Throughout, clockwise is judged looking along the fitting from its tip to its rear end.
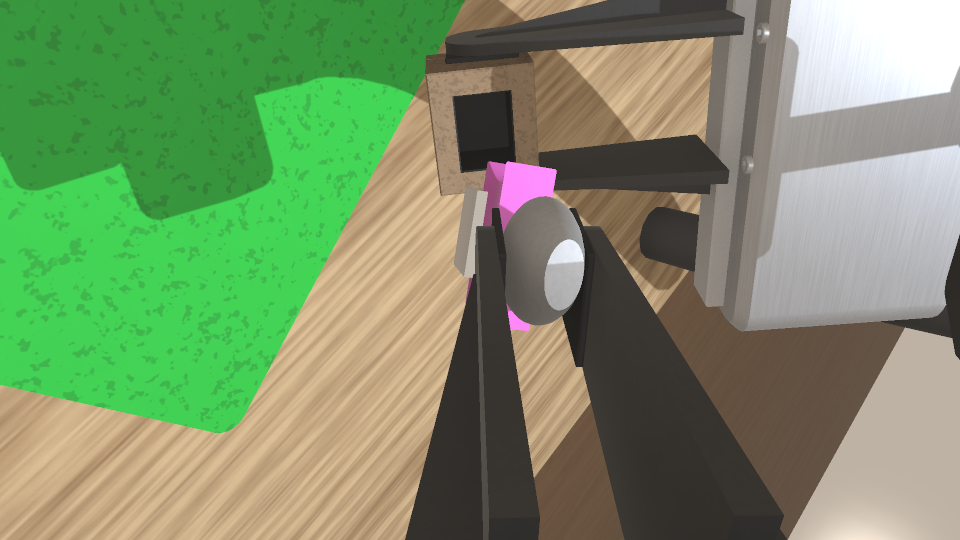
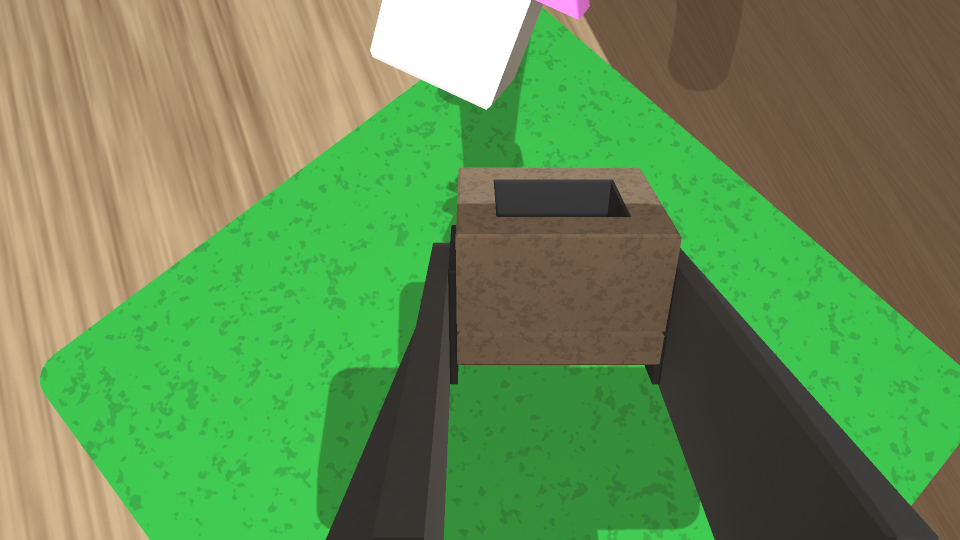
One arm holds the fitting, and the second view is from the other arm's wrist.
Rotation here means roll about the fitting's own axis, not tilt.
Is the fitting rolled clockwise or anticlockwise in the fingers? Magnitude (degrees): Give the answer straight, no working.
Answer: 9° anticlockwise

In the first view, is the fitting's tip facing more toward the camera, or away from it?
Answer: Away

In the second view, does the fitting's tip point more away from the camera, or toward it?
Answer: Away
